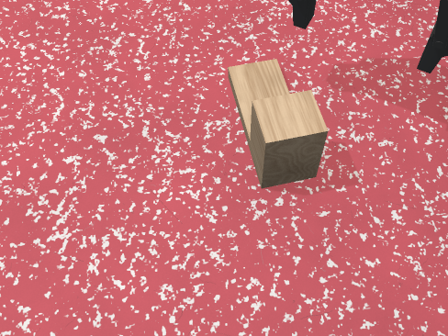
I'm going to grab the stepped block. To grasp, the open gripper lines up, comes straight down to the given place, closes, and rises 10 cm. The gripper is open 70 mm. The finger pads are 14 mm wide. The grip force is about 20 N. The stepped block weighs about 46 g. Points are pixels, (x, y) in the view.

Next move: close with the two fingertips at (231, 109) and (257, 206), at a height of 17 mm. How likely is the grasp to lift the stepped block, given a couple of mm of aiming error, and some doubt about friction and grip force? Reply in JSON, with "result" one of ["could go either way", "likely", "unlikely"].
{"result": "could go either way"}
